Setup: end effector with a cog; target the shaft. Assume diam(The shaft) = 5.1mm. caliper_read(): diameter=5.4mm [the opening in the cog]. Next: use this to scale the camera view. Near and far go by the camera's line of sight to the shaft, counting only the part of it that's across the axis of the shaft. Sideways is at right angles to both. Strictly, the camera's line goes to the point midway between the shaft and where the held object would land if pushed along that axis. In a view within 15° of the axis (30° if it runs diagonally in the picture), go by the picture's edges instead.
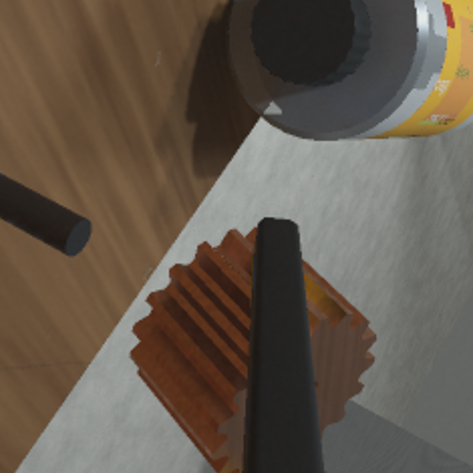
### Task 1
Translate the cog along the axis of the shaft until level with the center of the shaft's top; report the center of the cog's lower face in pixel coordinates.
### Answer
(79, 234)
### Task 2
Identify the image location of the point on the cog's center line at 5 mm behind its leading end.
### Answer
(237, 333)
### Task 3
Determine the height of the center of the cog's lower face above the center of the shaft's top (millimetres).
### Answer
20.3
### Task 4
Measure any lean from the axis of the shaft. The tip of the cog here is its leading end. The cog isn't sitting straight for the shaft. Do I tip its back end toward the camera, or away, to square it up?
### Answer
Away
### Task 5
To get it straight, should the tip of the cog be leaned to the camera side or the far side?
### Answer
Lean it 14° to the camera side.
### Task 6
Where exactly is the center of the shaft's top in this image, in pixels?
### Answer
(78, 238)
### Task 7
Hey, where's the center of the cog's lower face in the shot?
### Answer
(212, 306)
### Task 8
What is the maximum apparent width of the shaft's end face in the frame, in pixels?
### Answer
42
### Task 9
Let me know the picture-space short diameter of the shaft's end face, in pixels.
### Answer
19
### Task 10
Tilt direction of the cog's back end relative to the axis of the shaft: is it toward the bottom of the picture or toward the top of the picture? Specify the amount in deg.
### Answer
15° down
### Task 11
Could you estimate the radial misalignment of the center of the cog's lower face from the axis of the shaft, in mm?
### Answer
0.5
